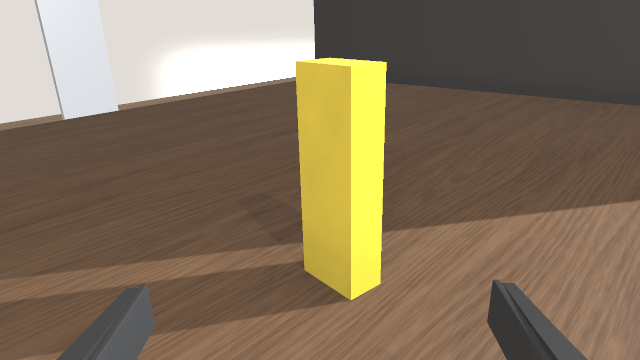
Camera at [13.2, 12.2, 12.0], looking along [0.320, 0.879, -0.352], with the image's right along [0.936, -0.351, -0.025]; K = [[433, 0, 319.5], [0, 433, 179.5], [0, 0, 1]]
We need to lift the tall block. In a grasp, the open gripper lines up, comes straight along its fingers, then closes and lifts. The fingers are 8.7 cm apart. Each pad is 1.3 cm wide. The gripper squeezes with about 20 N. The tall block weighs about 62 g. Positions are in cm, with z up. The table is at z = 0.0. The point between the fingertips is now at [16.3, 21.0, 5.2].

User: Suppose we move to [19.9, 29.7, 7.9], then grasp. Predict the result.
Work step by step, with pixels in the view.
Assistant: Open fingertips: [228, 120] and [425, 115]
Their height above the table: 7.9 cm
Way in: clear.
The fingers overlap it by 2.4 cm from their tips.
Width at the pads: 3.5 cm
Once gripped, the pads press on it head-on.
Weight: about 62 g
Center of mass: [340, 179]
The pads can hold that.
Answer: It's held firmly, and lifts cleanly.

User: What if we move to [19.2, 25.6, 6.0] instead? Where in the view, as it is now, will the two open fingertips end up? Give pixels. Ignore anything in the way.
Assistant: [231, 195] and [468, 191]

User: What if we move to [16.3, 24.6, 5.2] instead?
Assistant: [150, 242] and [412, 238]

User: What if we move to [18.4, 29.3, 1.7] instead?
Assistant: [210, 253] and [394, 251]

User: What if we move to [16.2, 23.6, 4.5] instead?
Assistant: [151, 276] and [426, 272]
